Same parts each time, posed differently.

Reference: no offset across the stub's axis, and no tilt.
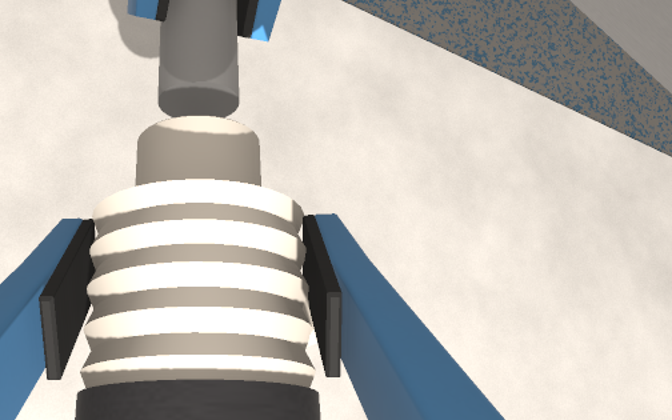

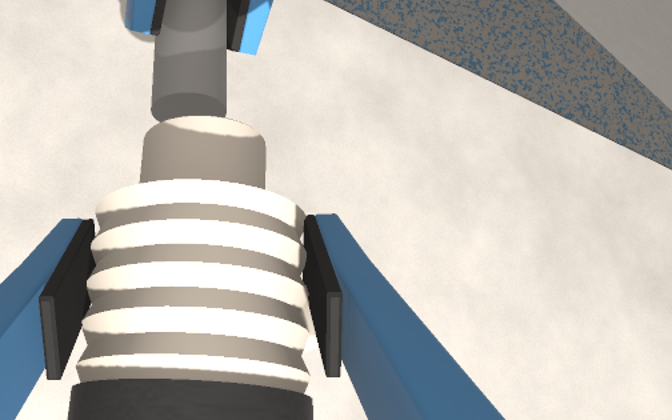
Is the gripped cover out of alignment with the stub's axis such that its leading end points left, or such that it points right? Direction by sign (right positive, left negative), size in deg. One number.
2
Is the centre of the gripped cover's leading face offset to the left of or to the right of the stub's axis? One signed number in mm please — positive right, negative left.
3
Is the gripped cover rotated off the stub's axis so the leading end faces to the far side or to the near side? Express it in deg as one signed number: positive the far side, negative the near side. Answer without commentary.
0

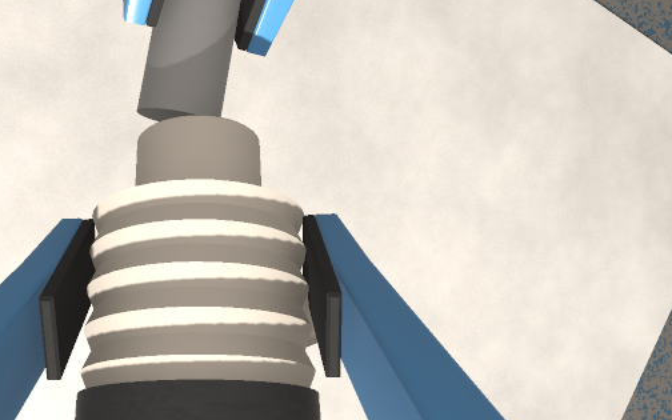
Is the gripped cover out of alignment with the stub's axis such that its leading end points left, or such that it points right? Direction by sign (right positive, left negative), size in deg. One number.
-8
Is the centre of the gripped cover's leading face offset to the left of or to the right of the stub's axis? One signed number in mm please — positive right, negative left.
5
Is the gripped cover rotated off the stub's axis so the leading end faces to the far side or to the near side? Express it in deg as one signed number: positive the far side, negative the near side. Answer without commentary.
19

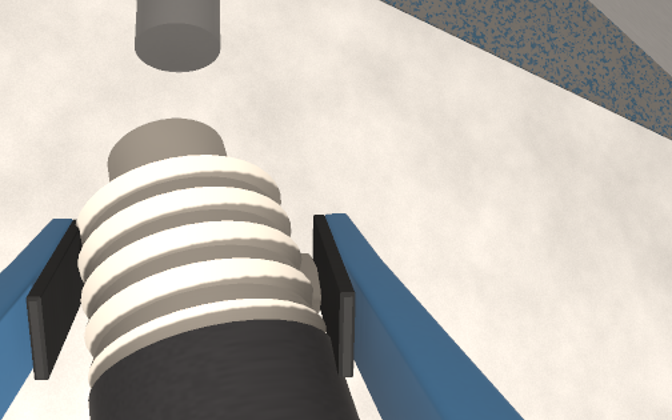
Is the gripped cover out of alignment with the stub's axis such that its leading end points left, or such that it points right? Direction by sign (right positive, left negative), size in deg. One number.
-11
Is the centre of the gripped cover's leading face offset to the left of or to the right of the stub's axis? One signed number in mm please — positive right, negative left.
-2
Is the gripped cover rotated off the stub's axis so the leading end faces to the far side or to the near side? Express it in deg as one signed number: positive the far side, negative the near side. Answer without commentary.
15
